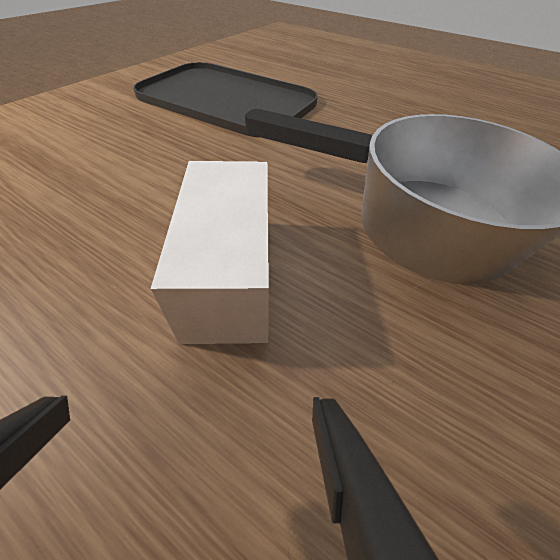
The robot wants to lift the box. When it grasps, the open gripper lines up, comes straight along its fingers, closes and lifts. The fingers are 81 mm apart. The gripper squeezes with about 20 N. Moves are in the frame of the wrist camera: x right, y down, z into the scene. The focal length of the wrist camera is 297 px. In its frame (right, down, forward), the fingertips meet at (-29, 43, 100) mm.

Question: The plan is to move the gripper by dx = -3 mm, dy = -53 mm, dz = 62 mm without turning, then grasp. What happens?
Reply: It's held firmly, and lifts cleanly.

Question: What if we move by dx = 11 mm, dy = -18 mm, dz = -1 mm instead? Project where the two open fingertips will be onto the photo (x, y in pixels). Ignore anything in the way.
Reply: (99, 354) and (343, 356)

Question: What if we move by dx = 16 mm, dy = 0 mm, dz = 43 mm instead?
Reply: (166, 369) and (335, 371)

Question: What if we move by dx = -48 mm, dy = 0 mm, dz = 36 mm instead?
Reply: (20, 373) and (199, 374)

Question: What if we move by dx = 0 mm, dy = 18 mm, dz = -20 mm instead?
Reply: (17, 505) and (320, 504)

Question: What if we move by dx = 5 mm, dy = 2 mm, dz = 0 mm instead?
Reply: (84, 413) and (326, 414)

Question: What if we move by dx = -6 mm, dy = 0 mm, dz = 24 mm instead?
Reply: (95, 381) and (292, 383)

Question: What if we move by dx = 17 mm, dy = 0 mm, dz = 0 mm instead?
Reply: (120, 407) and (362, 408)
